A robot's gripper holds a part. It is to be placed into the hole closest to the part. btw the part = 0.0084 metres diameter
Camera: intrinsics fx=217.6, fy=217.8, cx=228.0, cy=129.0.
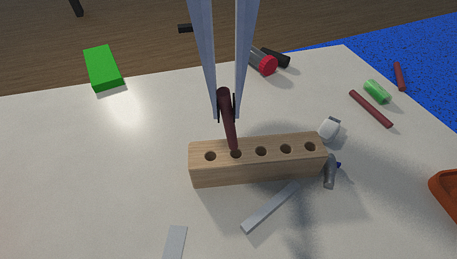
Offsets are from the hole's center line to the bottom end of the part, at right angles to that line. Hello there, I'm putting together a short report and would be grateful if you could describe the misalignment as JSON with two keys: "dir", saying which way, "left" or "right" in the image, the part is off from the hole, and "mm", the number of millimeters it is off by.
{"dir": "left", "mm": 2.5}

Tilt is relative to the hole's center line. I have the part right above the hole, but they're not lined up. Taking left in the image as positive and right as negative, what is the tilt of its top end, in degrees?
5°

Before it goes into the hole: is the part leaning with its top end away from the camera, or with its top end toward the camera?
toward

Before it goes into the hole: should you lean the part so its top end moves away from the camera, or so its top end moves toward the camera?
away

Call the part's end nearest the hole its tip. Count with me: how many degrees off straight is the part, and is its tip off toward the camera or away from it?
9 degrees, away from the camera.
